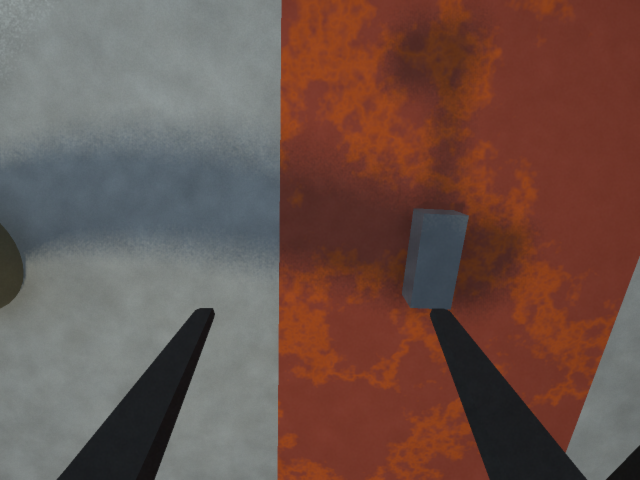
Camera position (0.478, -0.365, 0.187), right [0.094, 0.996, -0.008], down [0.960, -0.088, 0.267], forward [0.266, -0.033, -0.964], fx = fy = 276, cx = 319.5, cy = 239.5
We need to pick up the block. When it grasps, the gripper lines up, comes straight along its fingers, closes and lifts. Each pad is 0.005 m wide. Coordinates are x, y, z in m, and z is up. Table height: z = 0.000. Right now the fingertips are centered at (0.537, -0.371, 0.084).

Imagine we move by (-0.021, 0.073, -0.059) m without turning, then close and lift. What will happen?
The fingers miss it, and close on air.
